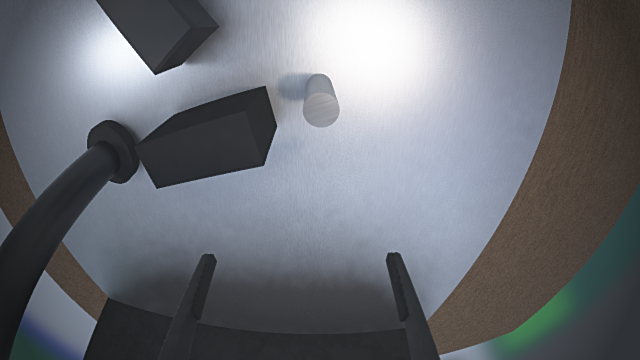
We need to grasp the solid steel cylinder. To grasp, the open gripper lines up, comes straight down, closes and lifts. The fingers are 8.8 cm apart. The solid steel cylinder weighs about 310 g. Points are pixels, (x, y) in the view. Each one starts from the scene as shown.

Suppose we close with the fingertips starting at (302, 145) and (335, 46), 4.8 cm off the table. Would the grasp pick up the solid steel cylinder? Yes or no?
Yes

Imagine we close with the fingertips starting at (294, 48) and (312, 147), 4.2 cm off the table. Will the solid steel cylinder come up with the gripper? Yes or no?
No

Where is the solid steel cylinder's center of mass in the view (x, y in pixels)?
(319, 96)
